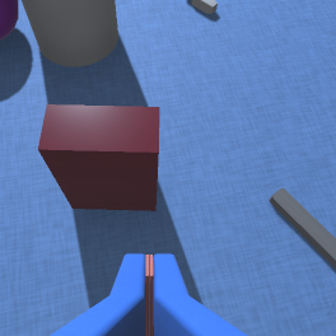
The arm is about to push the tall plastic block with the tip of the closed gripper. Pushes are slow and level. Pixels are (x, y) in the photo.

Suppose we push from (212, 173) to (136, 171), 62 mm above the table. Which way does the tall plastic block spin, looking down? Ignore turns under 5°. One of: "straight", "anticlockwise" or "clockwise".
clockwise
